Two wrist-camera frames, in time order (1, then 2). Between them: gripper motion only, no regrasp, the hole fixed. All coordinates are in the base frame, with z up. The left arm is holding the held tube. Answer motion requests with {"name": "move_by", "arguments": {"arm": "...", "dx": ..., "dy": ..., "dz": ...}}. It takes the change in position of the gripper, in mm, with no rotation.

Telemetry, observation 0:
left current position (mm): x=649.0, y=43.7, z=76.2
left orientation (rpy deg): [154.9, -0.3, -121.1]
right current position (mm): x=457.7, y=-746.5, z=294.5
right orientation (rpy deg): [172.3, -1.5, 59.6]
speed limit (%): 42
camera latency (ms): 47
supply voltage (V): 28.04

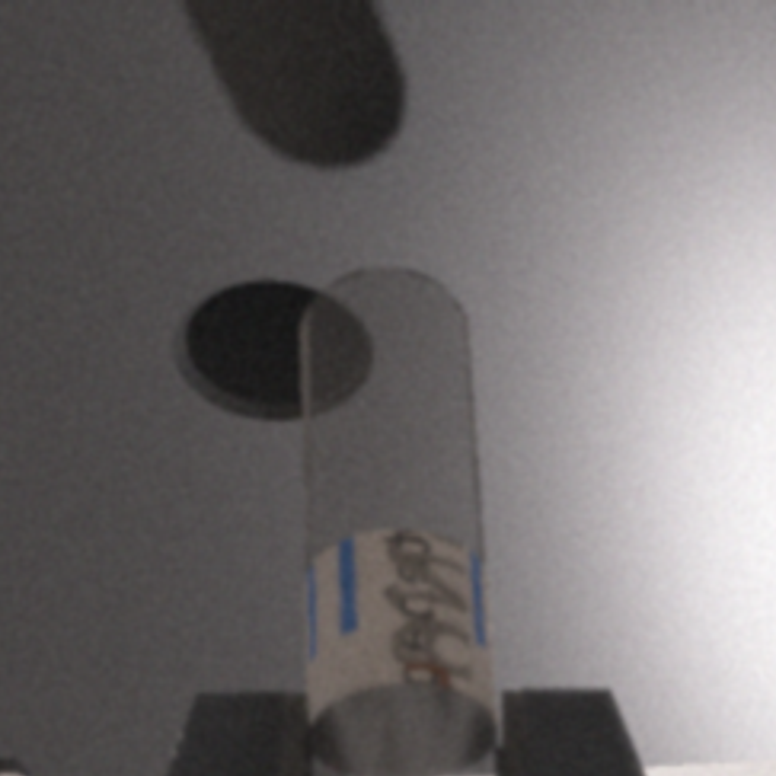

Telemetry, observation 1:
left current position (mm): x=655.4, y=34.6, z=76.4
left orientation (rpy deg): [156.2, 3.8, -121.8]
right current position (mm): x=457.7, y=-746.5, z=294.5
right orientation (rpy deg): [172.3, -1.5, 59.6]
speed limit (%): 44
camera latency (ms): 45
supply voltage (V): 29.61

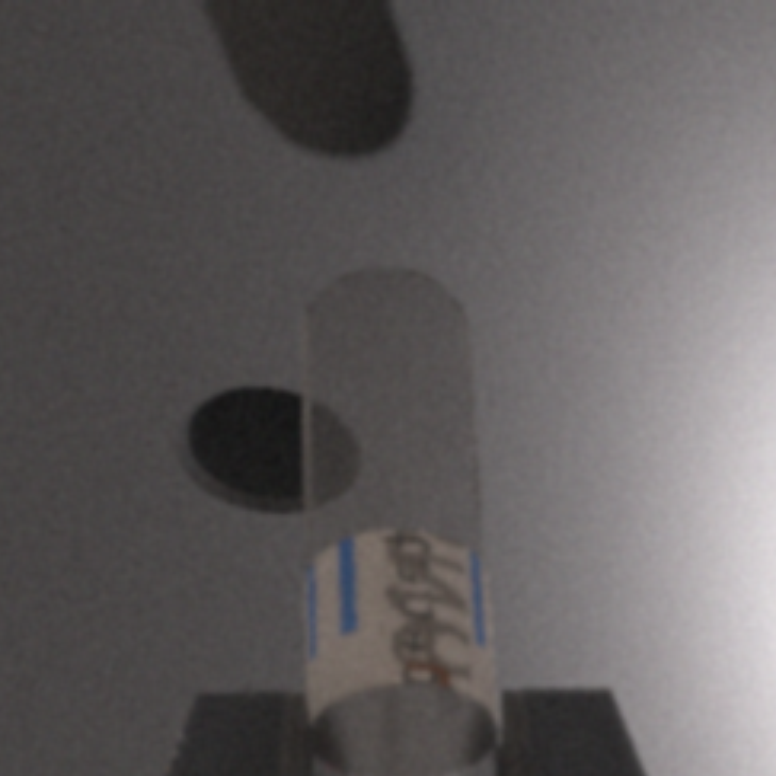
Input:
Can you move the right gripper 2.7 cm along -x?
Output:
{"name": "move_by", "arguments": {"arm": "right", "dx": -27.0, "dy": 0.0, "dz": 0.0}}
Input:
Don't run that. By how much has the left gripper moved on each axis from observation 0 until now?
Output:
x=6.4, y=-9.1, z=0.2
